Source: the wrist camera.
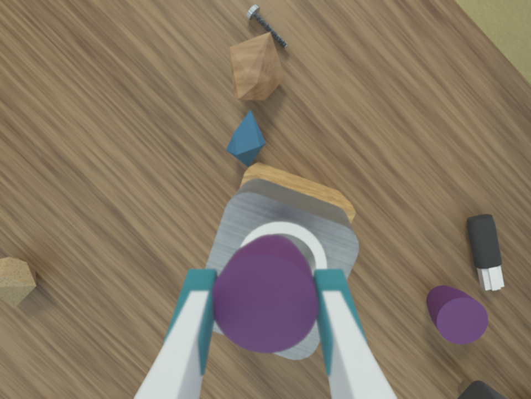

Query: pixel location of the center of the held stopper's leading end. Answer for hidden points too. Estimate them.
(272, 262)
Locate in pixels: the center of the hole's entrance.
(281, 266)
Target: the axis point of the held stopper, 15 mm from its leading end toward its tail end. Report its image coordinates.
(268, 281)
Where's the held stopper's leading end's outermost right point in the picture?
(302, 268)
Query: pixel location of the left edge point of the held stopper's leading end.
(242, 257)
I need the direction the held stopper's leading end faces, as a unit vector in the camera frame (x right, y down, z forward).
[0.10, -0.22, 0.97]
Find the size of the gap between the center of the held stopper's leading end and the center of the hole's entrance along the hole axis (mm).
20 mm
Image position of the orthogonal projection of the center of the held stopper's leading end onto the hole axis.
(278, 288)
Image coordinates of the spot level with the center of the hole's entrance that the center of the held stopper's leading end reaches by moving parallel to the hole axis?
(275, 244)
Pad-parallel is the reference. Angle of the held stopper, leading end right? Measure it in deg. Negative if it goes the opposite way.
5
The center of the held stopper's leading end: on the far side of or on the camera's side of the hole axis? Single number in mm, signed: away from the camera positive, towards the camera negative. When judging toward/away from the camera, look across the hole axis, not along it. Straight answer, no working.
-9
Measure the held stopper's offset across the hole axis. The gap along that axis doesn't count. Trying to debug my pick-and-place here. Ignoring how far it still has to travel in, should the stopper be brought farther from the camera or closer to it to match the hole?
Farther
